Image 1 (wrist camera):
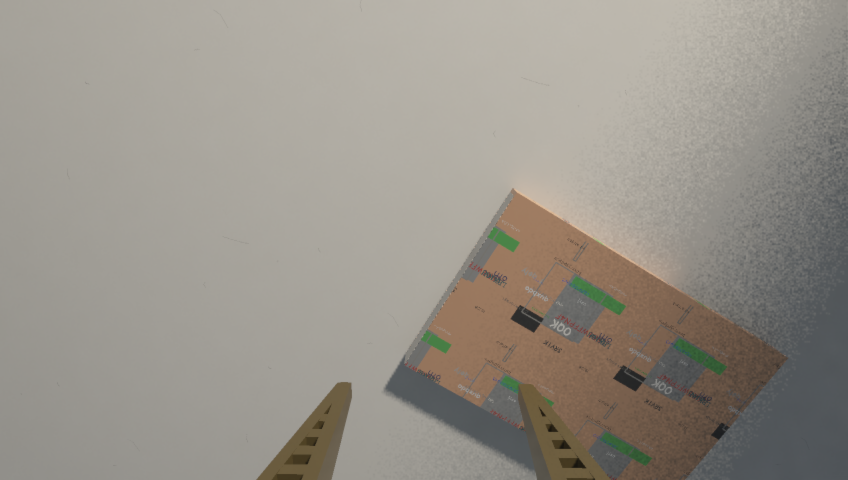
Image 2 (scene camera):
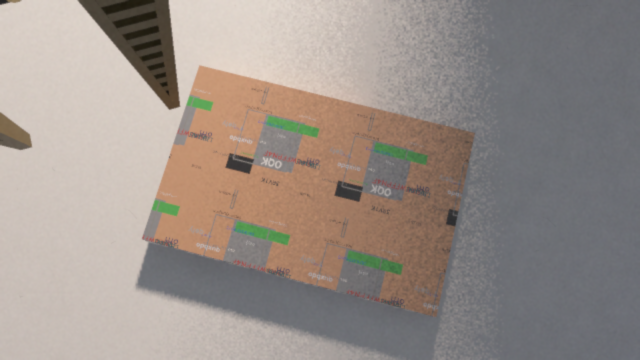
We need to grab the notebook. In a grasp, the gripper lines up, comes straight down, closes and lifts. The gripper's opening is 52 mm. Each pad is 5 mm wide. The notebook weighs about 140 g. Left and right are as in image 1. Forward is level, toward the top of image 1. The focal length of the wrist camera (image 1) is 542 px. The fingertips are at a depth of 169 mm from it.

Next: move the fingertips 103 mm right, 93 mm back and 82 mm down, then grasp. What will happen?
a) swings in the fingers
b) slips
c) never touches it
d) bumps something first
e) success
b

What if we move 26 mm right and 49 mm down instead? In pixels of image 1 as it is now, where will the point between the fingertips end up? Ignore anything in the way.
(499, 328)

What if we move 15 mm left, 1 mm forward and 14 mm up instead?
(382, 413)

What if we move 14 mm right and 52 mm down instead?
(470, 324)

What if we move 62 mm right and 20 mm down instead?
(615, 362)
